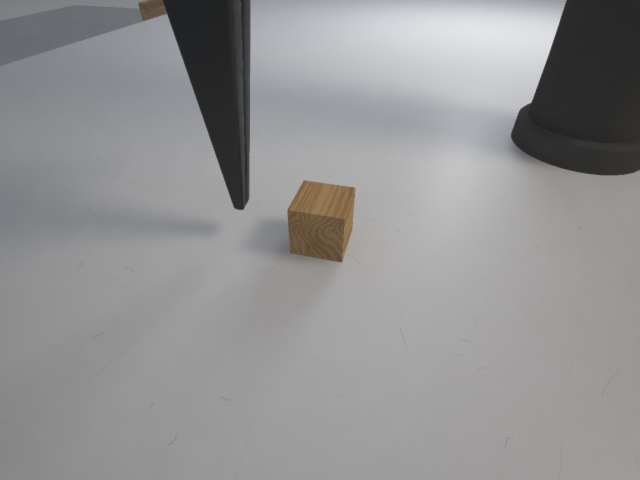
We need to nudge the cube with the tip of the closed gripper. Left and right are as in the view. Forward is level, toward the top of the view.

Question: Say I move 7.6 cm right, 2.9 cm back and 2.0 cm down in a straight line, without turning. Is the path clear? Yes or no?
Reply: No
